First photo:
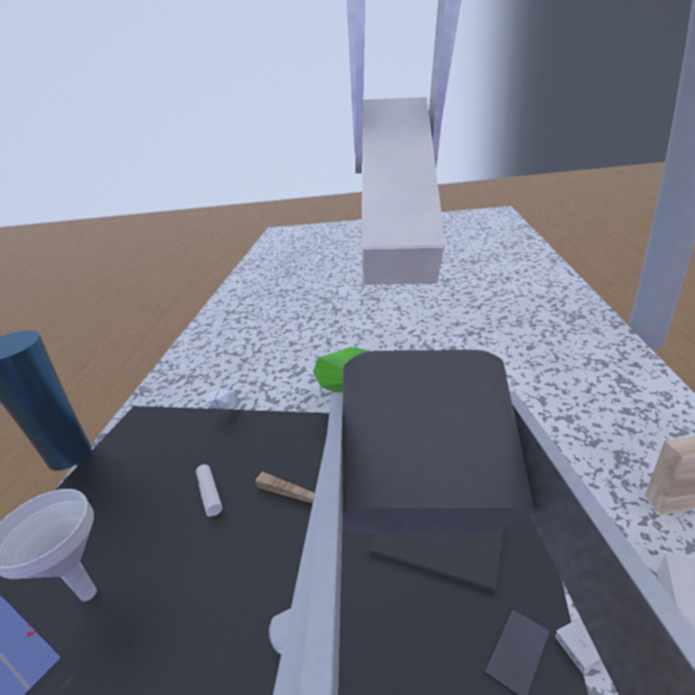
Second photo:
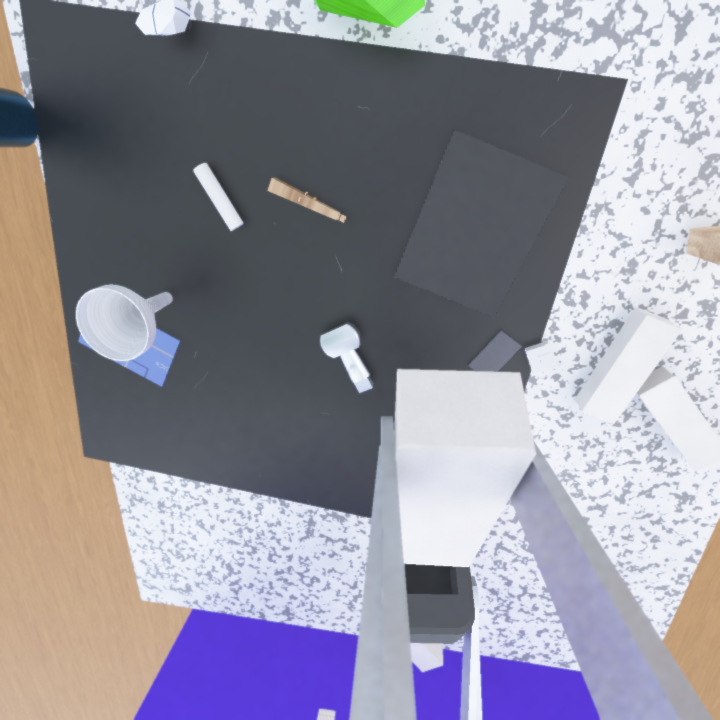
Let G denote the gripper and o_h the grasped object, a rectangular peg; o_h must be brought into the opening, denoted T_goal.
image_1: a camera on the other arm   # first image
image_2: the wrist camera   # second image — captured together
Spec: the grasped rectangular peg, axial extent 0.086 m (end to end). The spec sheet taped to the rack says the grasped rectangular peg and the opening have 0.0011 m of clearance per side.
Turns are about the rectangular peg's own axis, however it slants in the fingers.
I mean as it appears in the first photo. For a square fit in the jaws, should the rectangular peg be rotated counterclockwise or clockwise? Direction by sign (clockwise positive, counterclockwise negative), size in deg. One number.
+2.6

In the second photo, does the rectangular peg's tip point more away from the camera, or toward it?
Away
